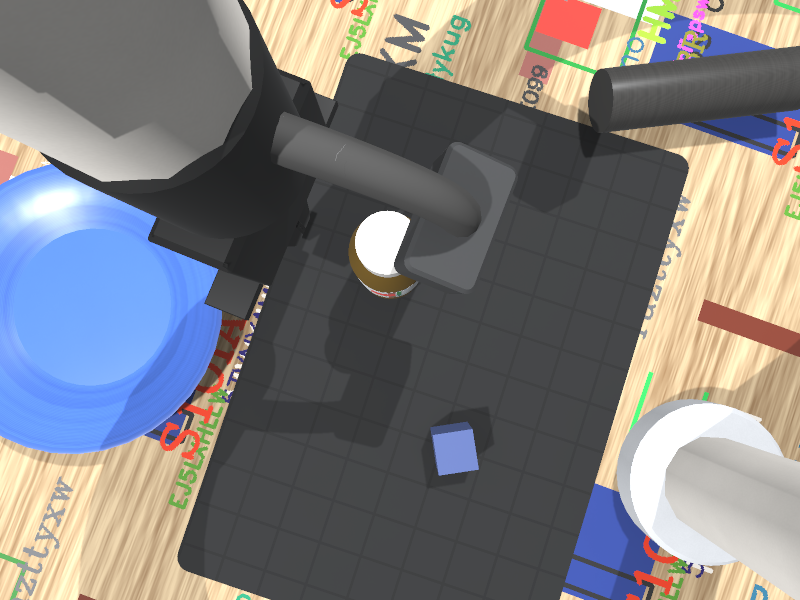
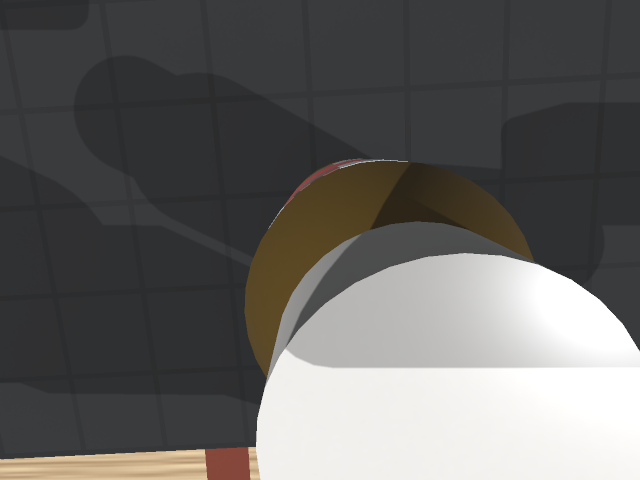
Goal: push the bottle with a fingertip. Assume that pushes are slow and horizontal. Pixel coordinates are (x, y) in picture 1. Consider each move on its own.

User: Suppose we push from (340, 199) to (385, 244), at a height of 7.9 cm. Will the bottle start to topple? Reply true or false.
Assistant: true

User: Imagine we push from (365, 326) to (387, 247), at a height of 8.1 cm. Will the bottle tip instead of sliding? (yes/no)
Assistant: yes
